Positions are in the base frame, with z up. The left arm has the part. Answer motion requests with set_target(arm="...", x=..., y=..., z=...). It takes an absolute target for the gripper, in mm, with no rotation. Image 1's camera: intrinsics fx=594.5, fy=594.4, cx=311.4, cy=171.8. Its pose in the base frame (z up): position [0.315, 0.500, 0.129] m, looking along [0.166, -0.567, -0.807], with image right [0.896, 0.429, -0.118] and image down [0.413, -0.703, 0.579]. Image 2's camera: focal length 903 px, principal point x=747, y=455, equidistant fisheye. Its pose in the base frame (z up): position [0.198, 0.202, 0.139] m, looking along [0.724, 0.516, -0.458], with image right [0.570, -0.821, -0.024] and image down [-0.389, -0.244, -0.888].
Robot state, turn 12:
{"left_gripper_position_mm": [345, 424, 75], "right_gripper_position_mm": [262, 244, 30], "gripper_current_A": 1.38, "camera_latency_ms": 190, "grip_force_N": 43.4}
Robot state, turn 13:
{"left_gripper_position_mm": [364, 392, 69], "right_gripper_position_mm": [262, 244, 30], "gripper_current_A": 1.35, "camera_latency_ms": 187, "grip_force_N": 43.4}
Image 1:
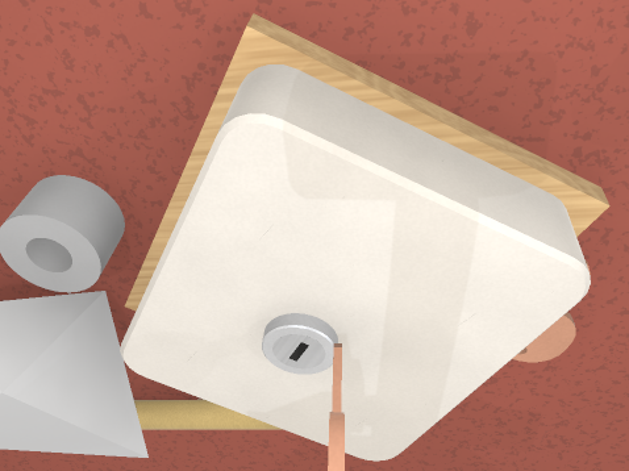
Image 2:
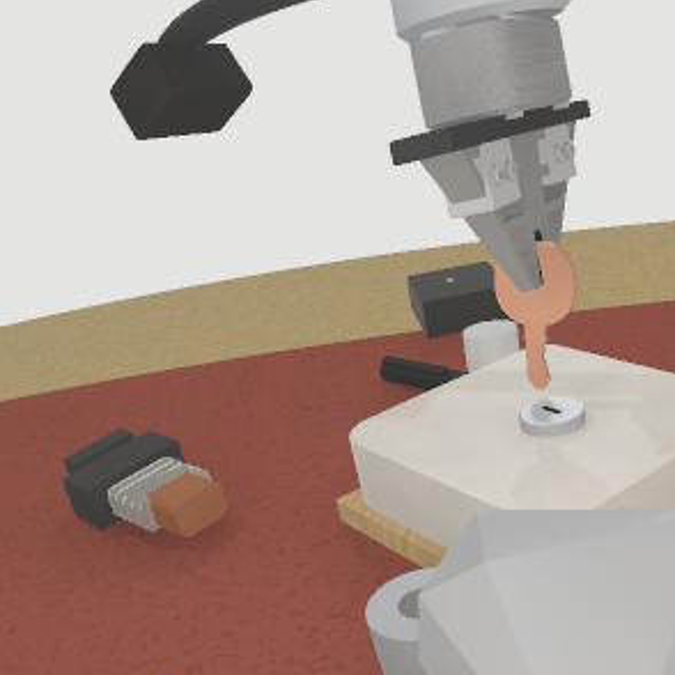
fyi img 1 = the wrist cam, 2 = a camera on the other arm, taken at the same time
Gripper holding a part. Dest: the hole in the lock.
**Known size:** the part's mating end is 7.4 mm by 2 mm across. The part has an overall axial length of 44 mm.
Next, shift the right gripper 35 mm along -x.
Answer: set_target(arm="right", x=227, y=244, z=30)

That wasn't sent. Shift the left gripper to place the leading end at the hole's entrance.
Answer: set_target(arm="left", x=358, y=382, z=67)
